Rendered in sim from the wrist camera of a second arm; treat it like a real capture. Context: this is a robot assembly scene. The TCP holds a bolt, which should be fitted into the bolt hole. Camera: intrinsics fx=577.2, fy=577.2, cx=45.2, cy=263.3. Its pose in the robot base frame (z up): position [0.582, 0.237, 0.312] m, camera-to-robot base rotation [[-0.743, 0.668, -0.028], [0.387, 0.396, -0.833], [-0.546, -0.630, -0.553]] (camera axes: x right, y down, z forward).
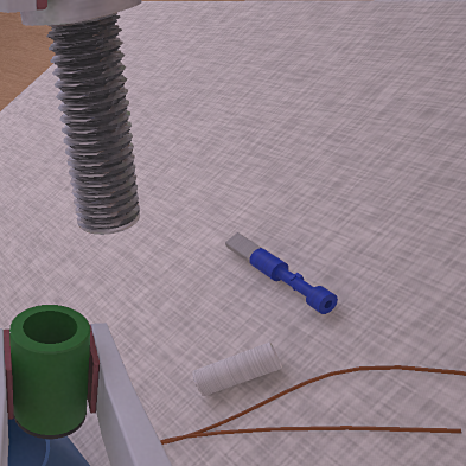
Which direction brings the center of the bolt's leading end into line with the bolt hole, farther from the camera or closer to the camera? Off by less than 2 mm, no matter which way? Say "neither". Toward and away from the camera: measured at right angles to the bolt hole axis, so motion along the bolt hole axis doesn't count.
Farther

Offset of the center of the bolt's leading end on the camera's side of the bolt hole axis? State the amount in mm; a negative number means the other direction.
14.3

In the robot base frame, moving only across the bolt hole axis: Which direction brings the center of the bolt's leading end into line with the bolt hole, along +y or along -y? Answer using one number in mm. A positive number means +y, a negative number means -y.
-17.9

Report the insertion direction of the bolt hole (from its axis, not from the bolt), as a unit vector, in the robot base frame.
[0.56, -0.09, -0.82]

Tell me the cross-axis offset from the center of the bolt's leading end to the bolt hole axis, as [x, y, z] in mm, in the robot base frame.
[2.4, -17.9, 3.5]

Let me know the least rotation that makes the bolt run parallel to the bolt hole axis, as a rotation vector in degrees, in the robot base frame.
[-5, -8, -2]
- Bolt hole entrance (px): (50, 326)
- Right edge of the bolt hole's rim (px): (77, 327)
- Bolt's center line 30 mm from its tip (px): (86, 52)
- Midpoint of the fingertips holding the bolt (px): (78, 0)
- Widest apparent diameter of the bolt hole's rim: 55 px
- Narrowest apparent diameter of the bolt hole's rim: 33 px
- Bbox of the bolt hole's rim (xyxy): [22, 310, 77, 343]
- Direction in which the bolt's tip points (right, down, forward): [0.17, 0.86, 0.48]
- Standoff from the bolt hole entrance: 35.7 mm
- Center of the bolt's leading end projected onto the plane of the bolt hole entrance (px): (99, 368)
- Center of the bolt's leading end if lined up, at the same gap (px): (50, 188)
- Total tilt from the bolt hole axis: 10°
